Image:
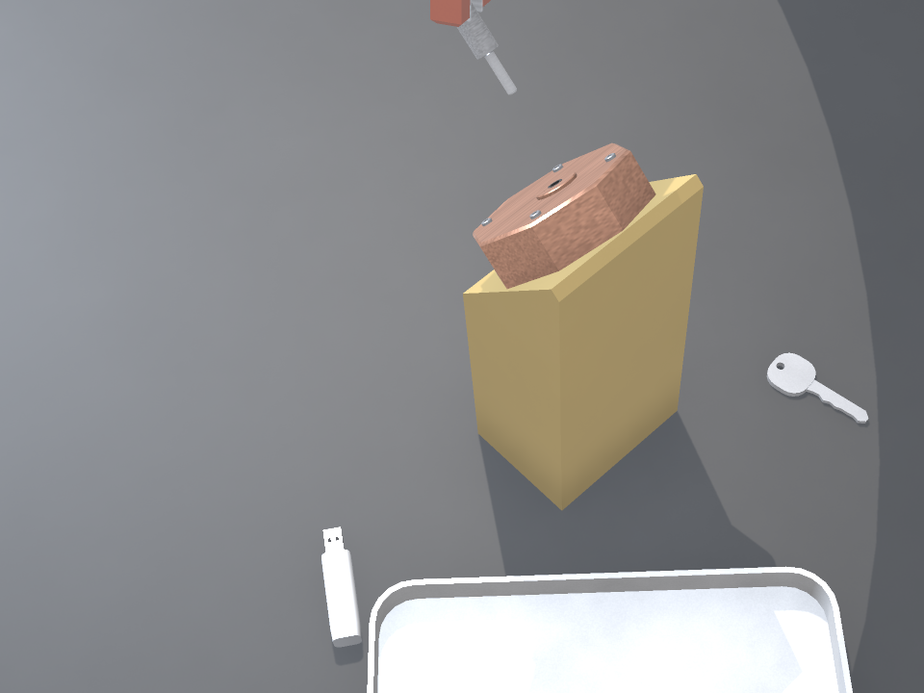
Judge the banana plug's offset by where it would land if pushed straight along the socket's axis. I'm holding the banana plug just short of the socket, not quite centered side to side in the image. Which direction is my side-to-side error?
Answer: Rightward.

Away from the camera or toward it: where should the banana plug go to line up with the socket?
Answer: Toward it
